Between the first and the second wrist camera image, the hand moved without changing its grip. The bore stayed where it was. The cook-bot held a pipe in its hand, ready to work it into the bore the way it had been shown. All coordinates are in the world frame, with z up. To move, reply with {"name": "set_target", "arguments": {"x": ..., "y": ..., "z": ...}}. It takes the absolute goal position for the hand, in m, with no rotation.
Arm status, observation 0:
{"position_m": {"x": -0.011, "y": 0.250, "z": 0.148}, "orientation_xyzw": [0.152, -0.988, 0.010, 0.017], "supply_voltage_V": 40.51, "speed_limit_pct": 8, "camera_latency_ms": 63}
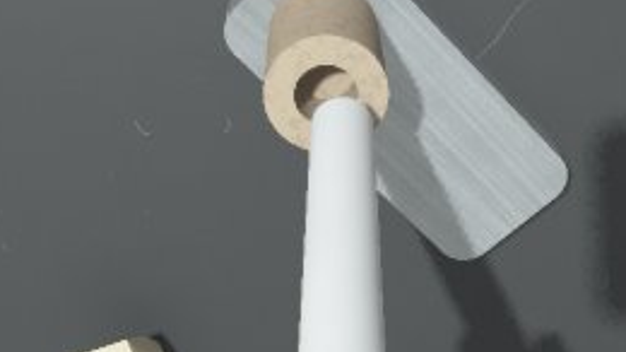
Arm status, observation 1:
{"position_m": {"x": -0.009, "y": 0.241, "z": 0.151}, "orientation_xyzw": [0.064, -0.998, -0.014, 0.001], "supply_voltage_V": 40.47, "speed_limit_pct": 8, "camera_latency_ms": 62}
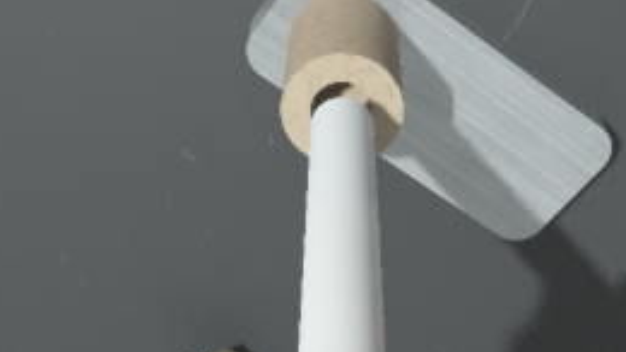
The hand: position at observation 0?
{"x": -0.011, "y": 0.250, "z": 0.148}
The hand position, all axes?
{"x": -0.009, "y": 0.241, "z": 0.151}
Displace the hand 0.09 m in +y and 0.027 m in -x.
{"name": "set_target", "arguments": {"x": -0.036, "y": 0.331, "z": 0.151}}
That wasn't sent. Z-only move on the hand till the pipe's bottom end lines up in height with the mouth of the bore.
{"name": "set_target", "arguments": {"x": -0.009, "y": 0.241, "z": 0.142}}
